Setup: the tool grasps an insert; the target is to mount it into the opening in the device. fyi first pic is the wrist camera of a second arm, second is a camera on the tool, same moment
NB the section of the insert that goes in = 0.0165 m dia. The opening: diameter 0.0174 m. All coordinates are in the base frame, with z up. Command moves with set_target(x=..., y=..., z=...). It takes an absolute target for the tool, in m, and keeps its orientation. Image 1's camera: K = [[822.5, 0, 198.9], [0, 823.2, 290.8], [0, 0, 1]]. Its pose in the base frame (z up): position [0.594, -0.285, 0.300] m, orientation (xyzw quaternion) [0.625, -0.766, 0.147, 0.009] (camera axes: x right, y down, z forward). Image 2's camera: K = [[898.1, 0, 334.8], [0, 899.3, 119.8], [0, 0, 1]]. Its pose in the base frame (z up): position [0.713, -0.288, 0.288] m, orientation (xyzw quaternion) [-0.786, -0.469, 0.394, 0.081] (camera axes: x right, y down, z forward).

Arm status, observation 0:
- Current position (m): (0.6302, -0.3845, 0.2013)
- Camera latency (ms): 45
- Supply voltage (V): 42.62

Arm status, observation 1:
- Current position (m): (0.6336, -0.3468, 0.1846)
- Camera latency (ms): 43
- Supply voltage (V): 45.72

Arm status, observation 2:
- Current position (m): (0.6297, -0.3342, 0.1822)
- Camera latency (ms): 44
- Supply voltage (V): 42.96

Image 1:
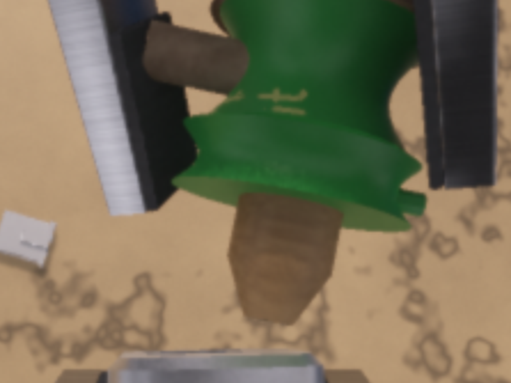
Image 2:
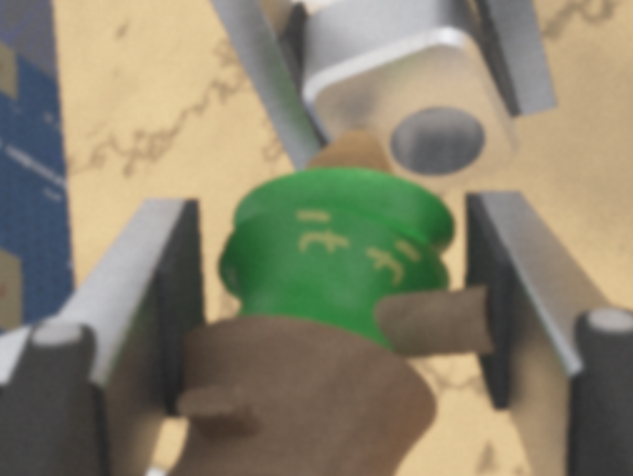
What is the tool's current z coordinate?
0.1822
